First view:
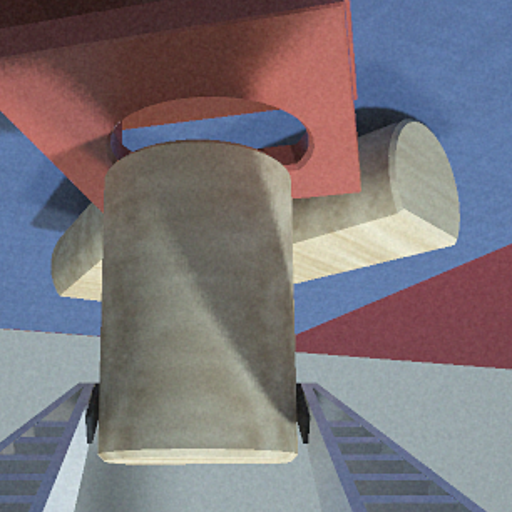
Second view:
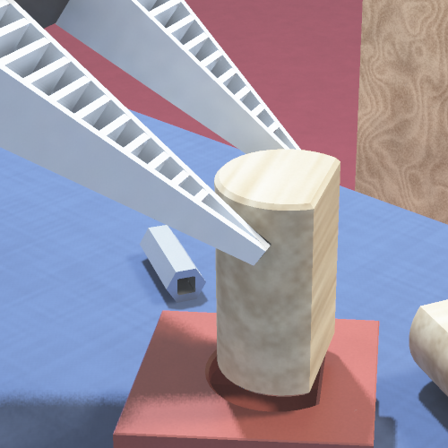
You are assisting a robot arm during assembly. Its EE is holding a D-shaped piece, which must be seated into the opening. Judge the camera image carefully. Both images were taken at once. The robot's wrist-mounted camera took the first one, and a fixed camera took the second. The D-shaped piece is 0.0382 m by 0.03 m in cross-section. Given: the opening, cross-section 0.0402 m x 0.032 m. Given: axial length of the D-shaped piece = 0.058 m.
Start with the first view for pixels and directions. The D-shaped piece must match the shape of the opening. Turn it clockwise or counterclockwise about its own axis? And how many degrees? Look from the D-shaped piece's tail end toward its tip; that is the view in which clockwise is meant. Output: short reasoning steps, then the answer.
Across its tip, its midline runs from (112, 184) to (284, 177)
Matched to the opening, that would run from (116, 189) to (283, 171)
So it's rolled about 9° clockwise
Final answer: Counterclockwise, 9 deg
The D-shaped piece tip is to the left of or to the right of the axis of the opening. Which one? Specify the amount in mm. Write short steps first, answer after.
Tip at (197, 180), opening at (209, 152)
Gap along the axis ≈ 5.0 mm
Pushed straight in, it lands at (197, 158)
Its miss has a component of 12.0 px left
Scale that way ≈ 4.86 px/mm
Offset = 12.0 / 4.86 = 2.5 mm
Final answer: Left, 2.5 mm
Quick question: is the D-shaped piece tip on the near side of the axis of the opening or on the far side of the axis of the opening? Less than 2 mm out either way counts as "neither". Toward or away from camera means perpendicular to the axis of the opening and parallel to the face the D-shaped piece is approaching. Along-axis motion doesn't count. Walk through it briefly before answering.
The first view: tip at (197, 180), opening at (209, 152)
The second view: tip at (285, 359), opening at (279, 368)
Let g be the gap along the axis, d the offset away from the first view's camera, and s the offset to the right in the first view
s ≈ -2.5 mm
In the first view it looks 5.7 mm out along the axis: 0.89 g + 0.45 d = 5.7
In the second view it looks 1.7 mm across the axis (right is positive): 0.94 d + 0.34 s = 1.7
Solving: g = 5.0 mm, d = 2.7 mm
Final answer: Far side
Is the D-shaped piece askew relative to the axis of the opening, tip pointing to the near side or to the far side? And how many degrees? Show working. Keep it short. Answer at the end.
If it were straight, the D-shaped piece would be seen about 66° from end-on
It's seen about 66° from end-on
Its tail end leans 66 - 66 = 0°
Final answer: 0 deg
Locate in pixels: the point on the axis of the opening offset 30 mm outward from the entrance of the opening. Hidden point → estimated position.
(210, 293)
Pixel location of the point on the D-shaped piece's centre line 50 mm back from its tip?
(197, 422)
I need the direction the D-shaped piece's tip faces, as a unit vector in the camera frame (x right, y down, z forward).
[0.00, -0.98, 0.18]
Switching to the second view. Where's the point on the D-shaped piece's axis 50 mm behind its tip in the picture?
(287, 201)
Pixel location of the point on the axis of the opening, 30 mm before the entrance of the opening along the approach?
(280, 277)
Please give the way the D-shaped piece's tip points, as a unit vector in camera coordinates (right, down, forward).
[-0.06, 0.91, 0.41]
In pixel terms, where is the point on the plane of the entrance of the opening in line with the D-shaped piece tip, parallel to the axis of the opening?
(285, 374)
